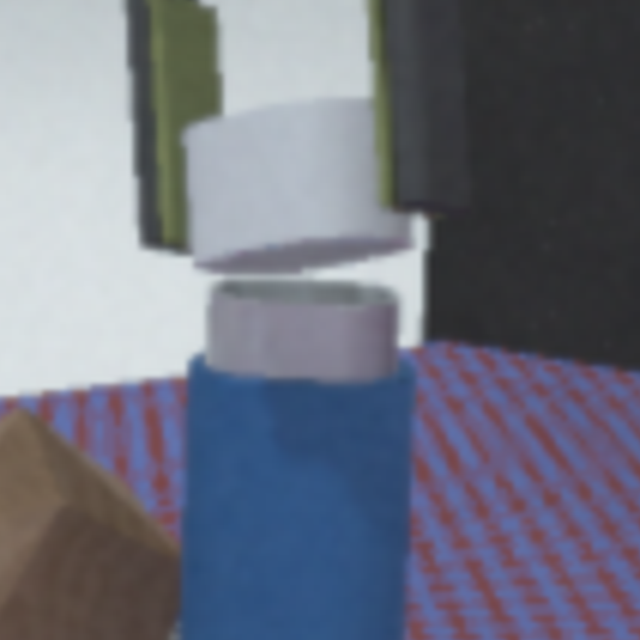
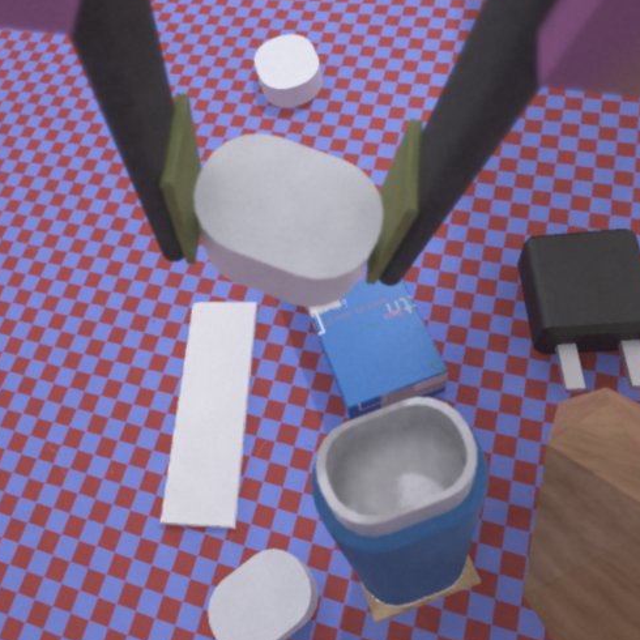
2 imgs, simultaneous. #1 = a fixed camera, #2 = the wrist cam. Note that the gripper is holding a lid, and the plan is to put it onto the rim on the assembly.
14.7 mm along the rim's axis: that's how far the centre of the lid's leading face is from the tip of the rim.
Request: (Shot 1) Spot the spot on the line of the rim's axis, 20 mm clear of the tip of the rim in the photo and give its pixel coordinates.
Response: [308, 166]
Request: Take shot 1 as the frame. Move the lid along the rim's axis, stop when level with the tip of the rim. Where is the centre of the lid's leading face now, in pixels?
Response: [300, 356]
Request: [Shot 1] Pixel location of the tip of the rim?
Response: [304, 291]
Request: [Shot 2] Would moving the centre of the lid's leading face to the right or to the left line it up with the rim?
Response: Right
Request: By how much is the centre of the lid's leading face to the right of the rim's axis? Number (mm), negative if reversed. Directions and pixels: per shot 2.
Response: -10.1
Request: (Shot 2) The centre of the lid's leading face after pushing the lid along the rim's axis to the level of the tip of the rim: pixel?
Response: [296, 278]
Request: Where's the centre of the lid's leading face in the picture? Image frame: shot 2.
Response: [284, 242]
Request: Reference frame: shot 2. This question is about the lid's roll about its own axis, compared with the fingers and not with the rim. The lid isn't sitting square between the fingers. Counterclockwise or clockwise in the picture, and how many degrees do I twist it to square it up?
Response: Counterclockwise, 15.0°
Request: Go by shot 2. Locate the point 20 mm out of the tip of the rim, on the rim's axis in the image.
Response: [389, 422]
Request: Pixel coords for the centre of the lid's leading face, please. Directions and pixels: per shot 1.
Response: [303, 257]
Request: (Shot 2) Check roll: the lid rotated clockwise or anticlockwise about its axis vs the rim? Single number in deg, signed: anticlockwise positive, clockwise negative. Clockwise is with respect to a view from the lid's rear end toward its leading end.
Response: -40.2
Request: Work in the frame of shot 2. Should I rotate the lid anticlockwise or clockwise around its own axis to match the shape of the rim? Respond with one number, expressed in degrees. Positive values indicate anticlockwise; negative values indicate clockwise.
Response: +40.2
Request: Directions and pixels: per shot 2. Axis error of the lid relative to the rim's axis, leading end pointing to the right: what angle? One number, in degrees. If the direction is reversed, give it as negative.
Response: -9.6
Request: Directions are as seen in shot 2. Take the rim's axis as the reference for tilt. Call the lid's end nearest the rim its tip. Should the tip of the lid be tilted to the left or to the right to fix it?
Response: The tip should be tilted to the right.
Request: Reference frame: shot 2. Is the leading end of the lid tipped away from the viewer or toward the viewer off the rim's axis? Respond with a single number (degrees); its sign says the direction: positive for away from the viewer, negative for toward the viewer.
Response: +17.8
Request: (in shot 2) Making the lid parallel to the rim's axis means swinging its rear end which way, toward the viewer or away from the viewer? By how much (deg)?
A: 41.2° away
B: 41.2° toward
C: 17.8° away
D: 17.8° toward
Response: C
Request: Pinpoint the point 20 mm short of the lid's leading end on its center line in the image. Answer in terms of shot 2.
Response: [288, 204]
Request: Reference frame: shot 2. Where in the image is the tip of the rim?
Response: [394, 458]
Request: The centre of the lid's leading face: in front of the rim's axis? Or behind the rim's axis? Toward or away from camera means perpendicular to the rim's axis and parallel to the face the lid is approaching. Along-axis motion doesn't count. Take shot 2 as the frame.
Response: Behind
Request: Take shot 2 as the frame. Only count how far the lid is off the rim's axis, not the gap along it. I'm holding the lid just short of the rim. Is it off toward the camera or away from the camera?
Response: It's off away from the camera.
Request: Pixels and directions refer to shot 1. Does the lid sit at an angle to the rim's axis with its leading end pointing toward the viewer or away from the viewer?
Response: Toward
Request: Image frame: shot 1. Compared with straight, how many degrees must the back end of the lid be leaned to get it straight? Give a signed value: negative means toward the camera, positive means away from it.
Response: -19.4°
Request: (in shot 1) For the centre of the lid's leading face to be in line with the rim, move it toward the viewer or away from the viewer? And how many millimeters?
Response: Away, 47.6 mm
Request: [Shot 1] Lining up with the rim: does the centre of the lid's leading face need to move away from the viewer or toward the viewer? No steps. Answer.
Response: Away
